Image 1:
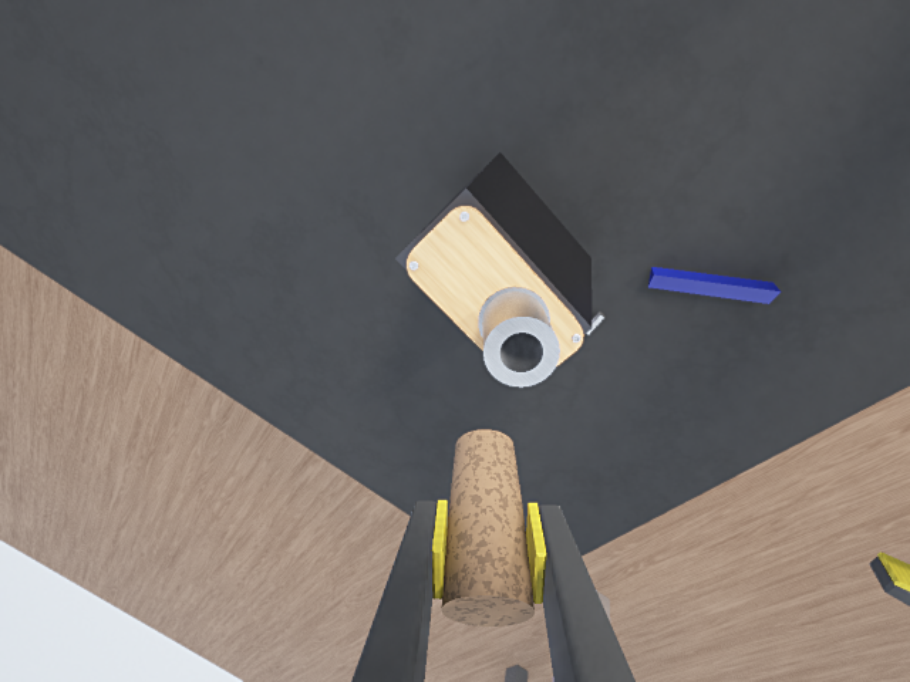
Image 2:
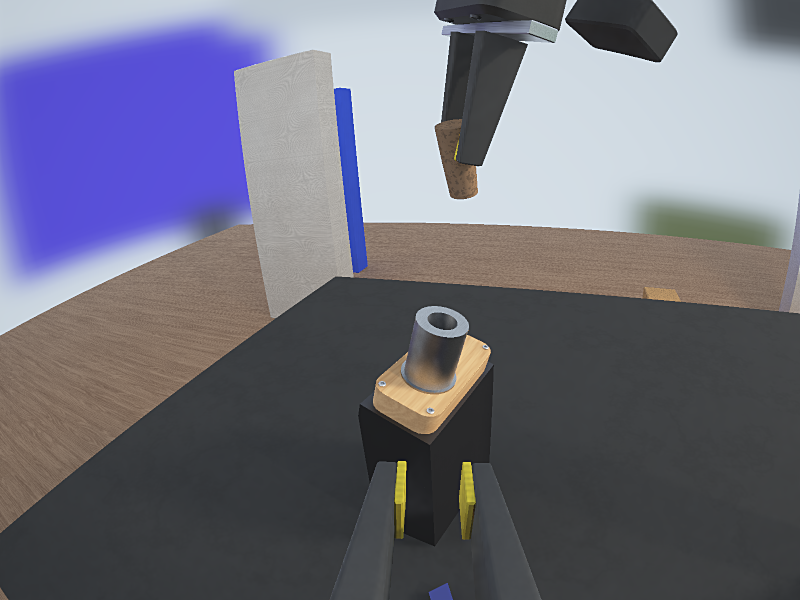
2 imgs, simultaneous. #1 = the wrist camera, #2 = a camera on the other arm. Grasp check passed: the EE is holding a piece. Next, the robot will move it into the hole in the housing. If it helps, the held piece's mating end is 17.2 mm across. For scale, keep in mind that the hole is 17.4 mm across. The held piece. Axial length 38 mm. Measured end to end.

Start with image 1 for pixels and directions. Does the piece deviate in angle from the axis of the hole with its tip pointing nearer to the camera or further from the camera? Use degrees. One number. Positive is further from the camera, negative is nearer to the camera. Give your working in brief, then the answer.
Tip at (484, 446)
30 mm back along its center line: (487, 569)
If it were straight, that would be at (487, 535)
The difference has a component of 42.7 px further from the camera
At about 3.86 px/mm, that's 42.7 / 3.86 = 11.1 mm
Its rear end leans asin(11.1 / 30) = 22° that way, so its tip points nearer to the camera
So: -22
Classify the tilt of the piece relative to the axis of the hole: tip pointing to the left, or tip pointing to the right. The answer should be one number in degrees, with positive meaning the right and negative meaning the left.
3
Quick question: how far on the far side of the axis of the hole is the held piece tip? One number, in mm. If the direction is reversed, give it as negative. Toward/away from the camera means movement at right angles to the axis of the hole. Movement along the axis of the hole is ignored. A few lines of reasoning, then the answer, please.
Image 1: tip at (484, 446), hole at (521, 352)
Image 2: tip at (463, 193), hole at (442, 321)
Let g be the gap along the axis, d the offset away from image 1's camera, and s the offset to the right in image 1
s ≈ -15.5 mm
In image 1 it looks 21.5 mm out along the axis: 0.39 g + 0.91 d + 0.1 s = 21.5
In image 2 it looks 67.3 mm out along the axis: 0.85 g - 0.31 d - 0.43 s = 67.3
Solving: g = 69.7 mm, d = -4.5 mm
So: -4.5
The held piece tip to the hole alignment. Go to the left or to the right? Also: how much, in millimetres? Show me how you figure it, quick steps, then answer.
Tip at (484, 446), hole at (521, 352)
Gap along the axis ≈ 69.8 mm
Pushed straight in, it lands at (481, 347)
Its miss has a component of 38.6 px to the left
Scale that way ≈ 2.49 px/mm
Offset = 38.6 / 2.49 = 15.5 mm
So: 15.5 mm right
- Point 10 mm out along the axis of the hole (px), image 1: (523, 362)
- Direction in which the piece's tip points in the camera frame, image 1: [0.04, -0.67, 0.75]
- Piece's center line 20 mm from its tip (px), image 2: (458, 157)
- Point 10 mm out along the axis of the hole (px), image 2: (446, 306)
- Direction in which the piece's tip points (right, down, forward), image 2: [0.20, 0.77, 0.60]
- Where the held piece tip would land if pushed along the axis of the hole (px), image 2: (437, 305)
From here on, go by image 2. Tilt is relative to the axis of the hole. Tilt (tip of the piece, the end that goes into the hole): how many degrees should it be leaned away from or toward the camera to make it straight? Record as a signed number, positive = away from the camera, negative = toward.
-10°
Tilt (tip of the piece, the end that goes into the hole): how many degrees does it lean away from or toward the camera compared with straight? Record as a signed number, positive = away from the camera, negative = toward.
10°
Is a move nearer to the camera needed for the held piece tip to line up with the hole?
Yes
